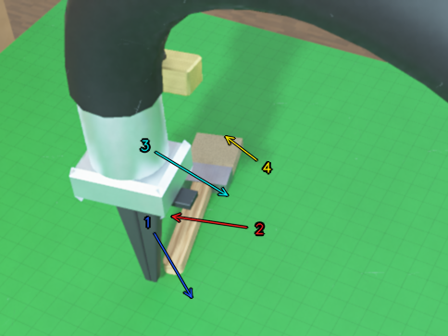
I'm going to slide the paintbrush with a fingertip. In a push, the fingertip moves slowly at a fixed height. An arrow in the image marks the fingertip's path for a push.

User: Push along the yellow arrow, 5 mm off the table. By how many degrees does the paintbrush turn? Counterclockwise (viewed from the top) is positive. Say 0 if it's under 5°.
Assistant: 14
